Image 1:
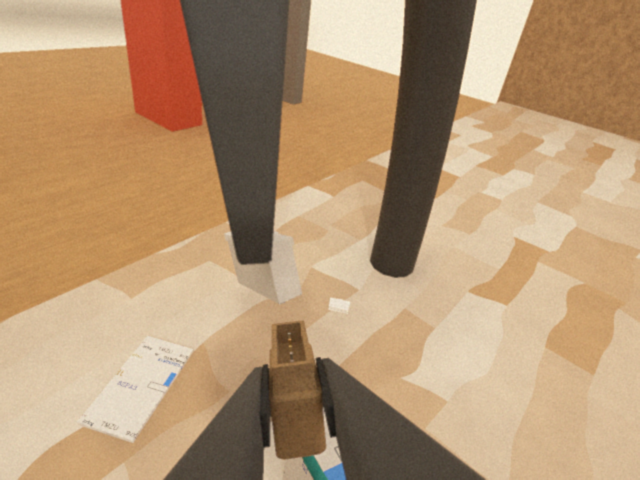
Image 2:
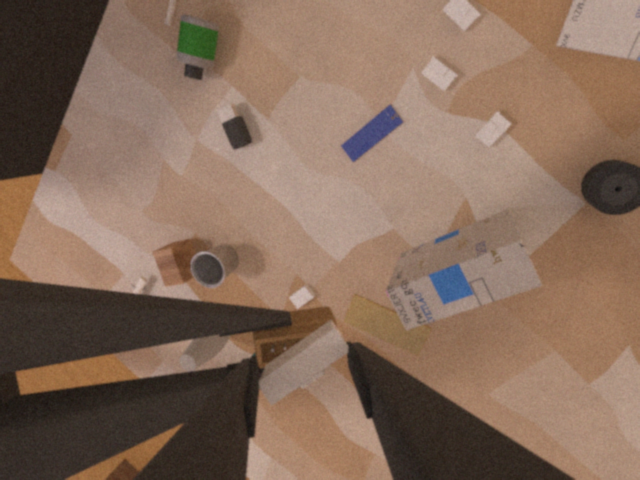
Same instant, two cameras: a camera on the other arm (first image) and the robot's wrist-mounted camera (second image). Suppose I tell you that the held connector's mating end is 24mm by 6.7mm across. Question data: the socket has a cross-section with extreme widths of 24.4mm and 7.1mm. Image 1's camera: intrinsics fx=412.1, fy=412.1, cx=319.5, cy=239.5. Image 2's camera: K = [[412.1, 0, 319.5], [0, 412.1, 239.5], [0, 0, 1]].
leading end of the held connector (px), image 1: (268, 289)
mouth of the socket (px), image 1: (289, 341)
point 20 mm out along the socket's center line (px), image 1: (282, 269)
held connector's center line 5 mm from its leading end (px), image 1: (264, 271)
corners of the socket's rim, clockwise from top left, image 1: (276, 325), (299, 322), (306, 360), (277, 364)
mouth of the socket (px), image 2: (297, 348)
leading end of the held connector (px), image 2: (304, 351)
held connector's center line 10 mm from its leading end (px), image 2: (303, 361)
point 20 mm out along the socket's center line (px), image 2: (299, 373)
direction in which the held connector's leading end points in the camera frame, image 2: [-0.01, -0.01, 1.00]
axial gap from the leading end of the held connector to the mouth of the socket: 14.5 mm
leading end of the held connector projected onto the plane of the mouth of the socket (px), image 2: (302, 335)
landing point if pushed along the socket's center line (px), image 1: (273, 339)
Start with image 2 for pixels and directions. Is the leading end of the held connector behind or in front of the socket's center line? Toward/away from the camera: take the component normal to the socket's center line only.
in front
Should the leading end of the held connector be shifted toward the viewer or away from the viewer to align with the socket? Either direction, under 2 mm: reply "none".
away
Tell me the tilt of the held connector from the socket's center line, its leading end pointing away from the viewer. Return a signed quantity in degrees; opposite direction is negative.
6.2
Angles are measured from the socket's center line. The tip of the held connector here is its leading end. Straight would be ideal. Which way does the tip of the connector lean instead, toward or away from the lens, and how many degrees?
Away from the lens, 6.2°
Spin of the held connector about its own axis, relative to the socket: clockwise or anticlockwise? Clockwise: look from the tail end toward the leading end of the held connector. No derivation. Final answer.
anticlockwise
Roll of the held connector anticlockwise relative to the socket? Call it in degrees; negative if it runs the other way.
28.0
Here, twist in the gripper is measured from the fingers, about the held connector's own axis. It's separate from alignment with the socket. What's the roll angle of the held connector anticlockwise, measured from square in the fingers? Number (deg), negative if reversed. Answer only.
27.8
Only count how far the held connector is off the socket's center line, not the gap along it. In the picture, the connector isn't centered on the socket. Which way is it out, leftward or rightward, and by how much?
Rightward, 2.3 mm
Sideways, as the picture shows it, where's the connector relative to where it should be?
Too far right
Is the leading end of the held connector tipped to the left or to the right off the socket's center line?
right
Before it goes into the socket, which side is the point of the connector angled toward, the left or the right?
It's angled toward the right.
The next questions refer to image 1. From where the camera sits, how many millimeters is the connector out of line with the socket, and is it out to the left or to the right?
4.3 mm, to the left
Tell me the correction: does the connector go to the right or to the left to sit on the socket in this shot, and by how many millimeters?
To the right, 4.3 millimeters
